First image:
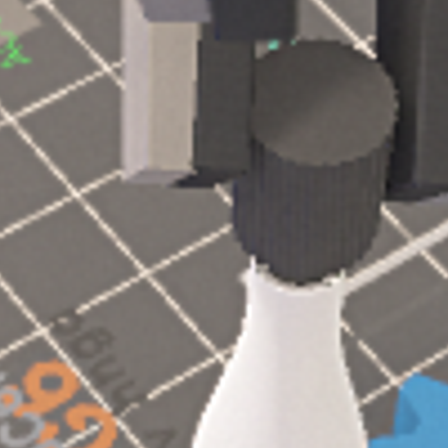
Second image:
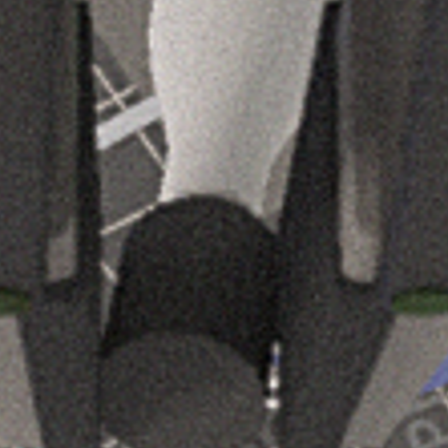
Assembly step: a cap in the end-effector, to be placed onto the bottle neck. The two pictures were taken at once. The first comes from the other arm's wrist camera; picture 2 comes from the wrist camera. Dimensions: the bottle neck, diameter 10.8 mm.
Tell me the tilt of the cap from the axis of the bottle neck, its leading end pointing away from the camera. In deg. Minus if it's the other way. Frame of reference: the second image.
-4.0

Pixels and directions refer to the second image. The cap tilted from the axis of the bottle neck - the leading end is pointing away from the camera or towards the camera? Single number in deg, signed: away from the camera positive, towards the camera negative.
-4.0

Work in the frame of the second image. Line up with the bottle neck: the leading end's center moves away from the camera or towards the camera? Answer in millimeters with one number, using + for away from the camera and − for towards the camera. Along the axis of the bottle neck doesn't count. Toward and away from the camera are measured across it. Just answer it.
0.2
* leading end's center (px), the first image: [304, 217]
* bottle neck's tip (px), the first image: [299, 254]
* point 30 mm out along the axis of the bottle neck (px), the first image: [315, 73]
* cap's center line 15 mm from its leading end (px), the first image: [314, 135]
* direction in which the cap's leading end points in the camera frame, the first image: [-0.07, 0.54, 0.84]
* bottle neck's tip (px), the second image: [205, 231]
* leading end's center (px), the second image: [202, 263]
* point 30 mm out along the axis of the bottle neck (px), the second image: [172, 408]
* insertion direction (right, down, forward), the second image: [0.13, -0.70, 0.70]
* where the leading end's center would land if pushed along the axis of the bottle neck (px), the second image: [208, 229]
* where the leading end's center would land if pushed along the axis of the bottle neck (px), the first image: [301, 252]
